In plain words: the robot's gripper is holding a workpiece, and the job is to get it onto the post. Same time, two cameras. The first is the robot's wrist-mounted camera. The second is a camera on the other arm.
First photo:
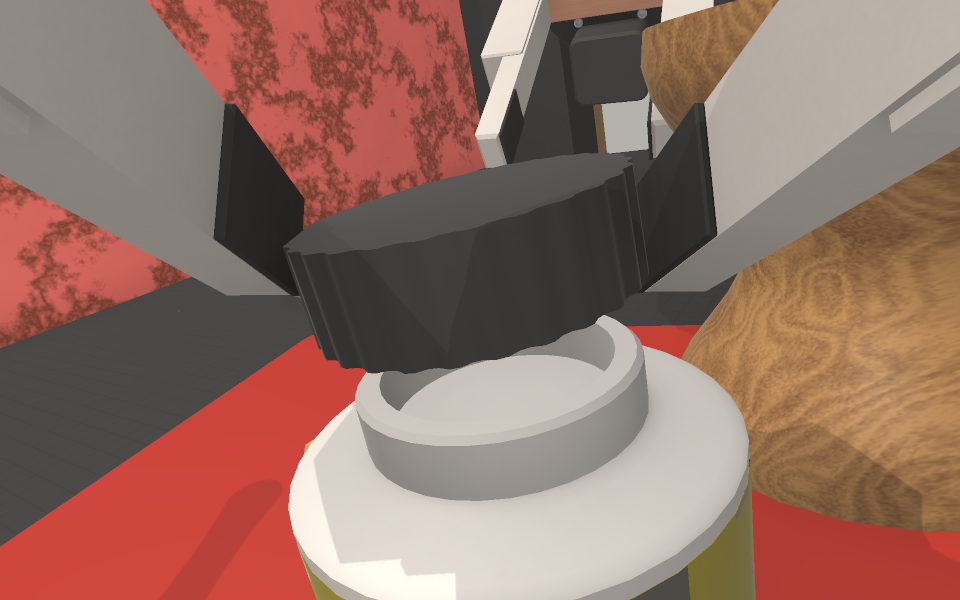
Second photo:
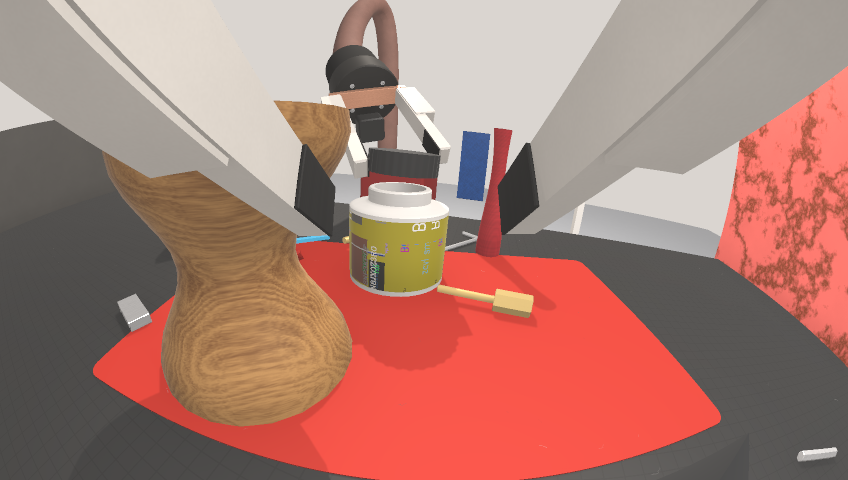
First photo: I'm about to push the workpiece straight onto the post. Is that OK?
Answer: No. Tilt the workpiece's top 3° to the right, pivoting on its leading end. Shift the workpiece 1.3 mm toward the viewer. Then push it straight on.
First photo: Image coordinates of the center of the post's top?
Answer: (495, 357)
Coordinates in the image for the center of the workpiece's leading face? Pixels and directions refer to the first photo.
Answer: (480, 293)
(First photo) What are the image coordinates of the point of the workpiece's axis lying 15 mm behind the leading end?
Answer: (459, 211)
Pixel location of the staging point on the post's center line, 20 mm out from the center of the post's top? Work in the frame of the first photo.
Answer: (475, 253)
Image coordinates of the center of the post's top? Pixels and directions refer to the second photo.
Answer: (400, 187)
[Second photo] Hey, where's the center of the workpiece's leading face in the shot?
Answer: (402, 172)
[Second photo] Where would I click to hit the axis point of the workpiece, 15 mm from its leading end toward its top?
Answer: (404, 154)
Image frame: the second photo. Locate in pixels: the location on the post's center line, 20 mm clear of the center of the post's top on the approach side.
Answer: (401, 163)
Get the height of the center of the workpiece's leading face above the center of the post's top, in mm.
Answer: 12.4 mm
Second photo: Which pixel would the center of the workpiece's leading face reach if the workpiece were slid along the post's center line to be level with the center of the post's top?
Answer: (401, 187)
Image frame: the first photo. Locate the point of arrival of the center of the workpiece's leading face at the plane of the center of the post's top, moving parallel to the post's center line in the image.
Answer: (492, 355)
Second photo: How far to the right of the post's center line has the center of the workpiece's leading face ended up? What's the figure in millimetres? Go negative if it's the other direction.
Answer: +0.9
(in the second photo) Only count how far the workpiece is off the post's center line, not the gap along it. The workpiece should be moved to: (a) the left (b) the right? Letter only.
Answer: a
